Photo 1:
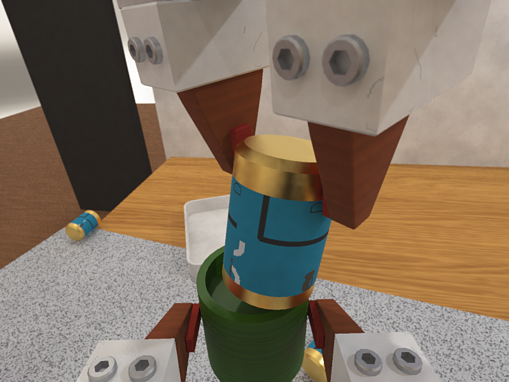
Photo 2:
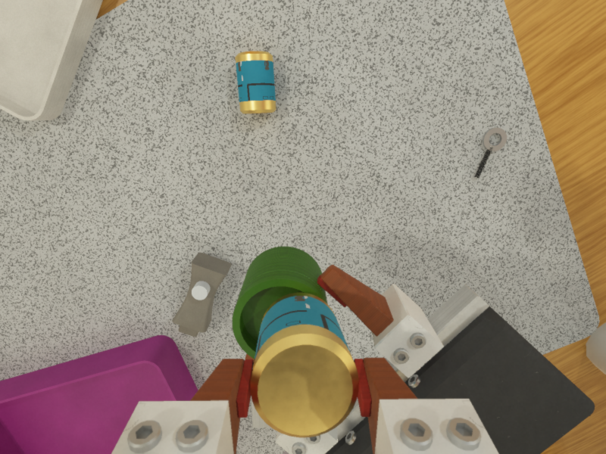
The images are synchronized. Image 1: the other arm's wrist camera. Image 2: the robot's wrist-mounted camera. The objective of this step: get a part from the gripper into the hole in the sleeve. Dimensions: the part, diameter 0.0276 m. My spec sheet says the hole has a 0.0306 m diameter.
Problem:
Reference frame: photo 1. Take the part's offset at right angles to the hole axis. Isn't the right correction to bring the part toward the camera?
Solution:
No
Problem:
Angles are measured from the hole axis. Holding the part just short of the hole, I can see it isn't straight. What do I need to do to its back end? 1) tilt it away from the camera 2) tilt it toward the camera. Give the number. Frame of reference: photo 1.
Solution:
2
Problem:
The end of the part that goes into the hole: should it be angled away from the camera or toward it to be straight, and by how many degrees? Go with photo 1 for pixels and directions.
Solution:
Away from the camera, 6°
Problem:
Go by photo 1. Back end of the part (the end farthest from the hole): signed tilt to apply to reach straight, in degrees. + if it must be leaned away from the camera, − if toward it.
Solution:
-6°
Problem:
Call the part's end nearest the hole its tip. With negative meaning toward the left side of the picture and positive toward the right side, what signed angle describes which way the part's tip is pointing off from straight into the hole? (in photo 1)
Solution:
-9°
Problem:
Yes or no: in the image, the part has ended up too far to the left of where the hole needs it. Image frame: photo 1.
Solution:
No
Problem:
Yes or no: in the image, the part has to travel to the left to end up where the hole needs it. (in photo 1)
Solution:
Yes
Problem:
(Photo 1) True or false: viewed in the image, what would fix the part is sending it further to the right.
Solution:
False
